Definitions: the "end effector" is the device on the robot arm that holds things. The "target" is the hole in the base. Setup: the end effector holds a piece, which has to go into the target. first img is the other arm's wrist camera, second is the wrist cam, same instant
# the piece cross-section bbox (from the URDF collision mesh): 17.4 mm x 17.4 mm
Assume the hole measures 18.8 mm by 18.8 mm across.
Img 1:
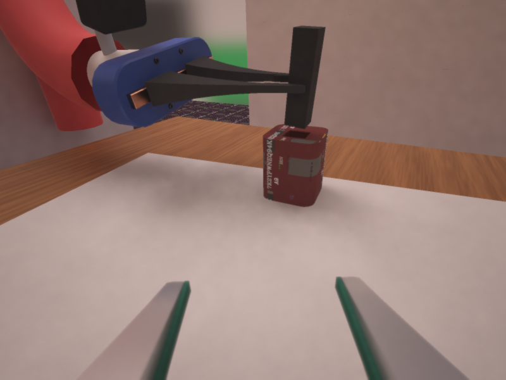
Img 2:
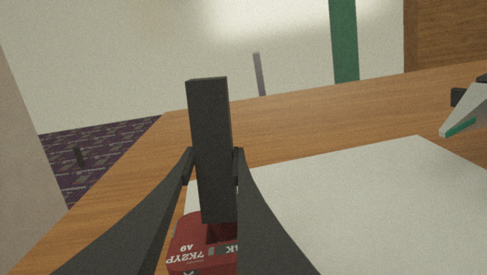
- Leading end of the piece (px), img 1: x=297, y=123
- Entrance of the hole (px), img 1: x=296, y=133
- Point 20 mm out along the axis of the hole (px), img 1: x=298, y=109
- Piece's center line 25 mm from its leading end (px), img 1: x=301, y=92
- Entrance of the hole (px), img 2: x=224, y=229
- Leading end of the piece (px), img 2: x=221, y=214
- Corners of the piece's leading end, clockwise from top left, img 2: x=206, y=207, x=238, y=205, x=238, y=221, x=201, y=224
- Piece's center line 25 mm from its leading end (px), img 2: x=216, y=167
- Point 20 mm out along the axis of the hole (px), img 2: x=217, y=195
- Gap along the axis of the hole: 8.9 mm
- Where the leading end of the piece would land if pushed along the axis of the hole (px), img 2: x=224, y=229
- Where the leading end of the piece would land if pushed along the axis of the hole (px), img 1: x=297, y=133

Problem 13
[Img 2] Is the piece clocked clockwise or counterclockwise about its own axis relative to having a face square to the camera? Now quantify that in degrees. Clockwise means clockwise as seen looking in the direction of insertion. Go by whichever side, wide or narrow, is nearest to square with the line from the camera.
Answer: Clockwise, 7°

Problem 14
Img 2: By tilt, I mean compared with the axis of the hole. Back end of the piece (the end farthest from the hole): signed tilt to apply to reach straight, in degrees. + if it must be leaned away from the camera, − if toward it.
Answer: -4°

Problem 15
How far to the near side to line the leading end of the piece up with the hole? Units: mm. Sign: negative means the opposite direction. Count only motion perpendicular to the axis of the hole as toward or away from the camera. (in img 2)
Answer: 0.3

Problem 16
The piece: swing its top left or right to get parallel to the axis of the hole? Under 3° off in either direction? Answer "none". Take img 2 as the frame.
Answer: Left

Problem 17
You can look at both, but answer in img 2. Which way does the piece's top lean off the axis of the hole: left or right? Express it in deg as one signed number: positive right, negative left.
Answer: 6

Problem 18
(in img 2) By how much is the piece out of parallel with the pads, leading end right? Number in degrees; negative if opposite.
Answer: 6
